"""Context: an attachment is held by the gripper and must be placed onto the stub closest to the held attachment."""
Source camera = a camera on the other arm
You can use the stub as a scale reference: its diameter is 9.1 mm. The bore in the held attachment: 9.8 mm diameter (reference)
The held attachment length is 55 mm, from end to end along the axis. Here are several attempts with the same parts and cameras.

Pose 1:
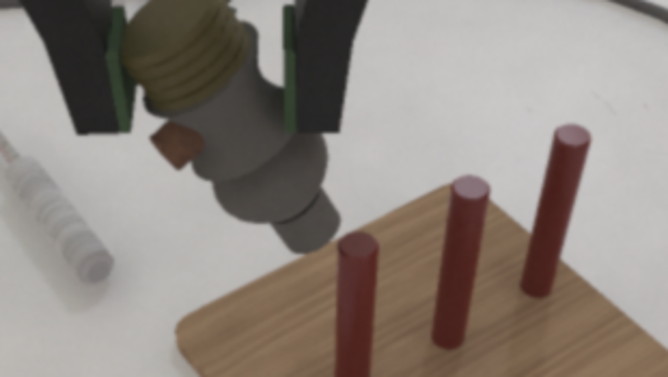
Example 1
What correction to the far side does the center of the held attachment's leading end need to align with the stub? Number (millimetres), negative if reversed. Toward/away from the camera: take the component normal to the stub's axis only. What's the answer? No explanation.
0.7

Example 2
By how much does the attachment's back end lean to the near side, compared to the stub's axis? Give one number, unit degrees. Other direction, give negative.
0

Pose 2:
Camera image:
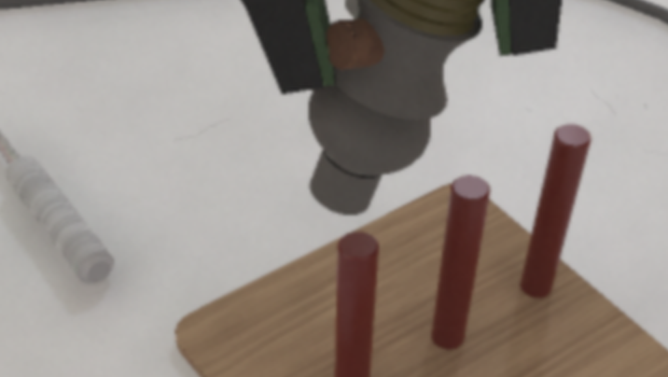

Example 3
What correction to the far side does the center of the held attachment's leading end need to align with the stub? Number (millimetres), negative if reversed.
-1.8

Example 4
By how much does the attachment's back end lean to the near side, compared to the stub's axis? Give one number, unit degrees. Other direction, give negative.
-5
